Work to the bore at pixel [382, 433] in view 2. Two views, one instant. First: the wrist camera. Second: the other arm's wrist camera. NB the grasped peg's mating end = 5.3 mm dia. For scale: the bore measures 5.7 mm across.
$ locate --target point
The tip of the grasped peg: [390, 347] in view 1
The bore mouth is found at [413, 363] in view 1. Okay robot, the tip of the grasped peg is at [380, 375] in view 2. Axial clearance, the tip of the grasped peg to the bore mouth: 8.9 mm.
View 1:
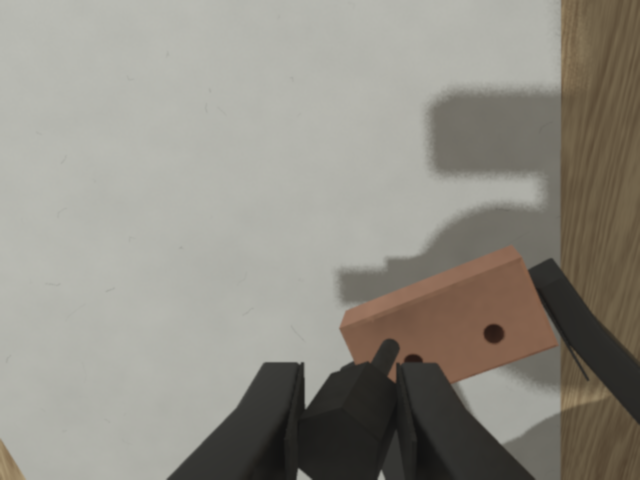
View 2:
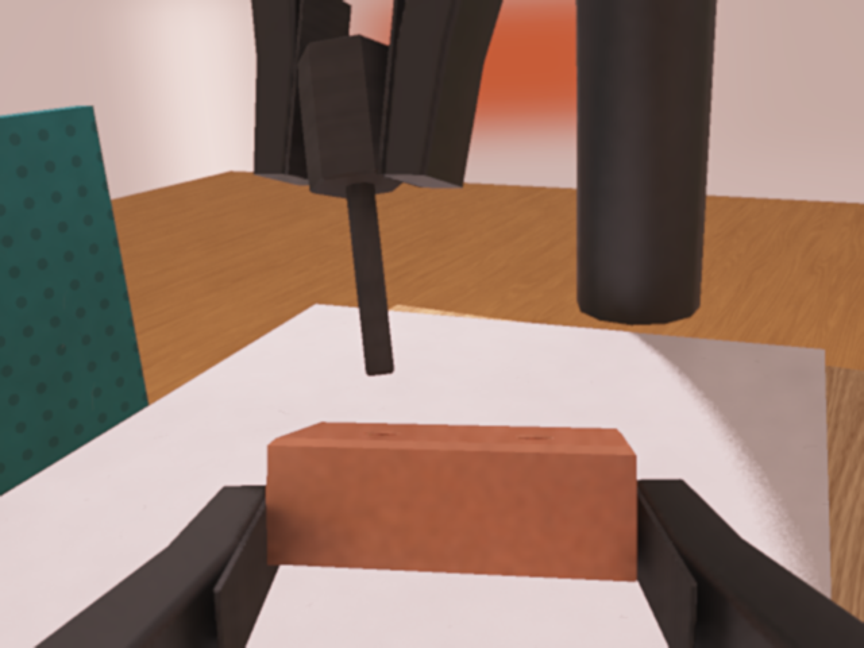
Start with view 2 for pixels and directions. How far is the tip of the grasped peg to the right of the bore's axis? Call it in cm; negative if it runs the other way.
-0.04
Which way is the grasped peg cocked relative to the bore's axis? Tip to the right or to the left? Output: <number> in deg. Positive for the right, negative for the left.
7
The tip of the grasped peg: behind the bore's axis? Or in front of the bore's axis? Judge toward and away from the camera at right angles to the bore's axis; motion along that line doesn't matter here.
behind
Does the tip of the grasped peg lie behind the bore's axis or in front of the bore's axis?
behind
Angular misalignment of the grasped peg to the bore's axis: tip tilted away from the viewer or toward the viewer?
toward
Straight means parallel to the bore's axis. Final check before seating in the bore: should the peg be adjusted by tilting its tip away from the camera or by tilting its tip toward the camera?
It should be adjusted by tilting its tip 4° away from the camera.
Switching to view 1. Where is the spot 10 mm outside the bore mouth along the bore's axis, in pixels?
[413, 377]
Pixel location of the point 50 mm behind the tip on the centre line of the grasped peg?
[346, 433]
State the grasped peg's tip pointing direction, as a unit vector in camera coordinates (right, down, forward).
[0.28, -0.18, 0.94]
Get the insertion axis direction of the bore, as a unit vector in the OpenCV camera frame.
[0.15, -0.18, 0.97]
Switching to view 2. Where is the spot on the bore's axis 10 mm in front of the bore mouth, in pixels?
[382, 371]
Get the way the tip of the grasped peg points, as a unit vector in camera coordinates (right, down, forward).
[0.11, 0.99, -0.08]
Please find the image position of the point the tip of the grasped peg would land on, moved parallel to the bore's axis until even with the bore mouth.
[380, 426]
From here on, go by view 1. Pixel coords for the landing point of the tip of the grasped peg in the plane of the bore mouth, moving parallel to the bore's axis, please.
[391, 336]
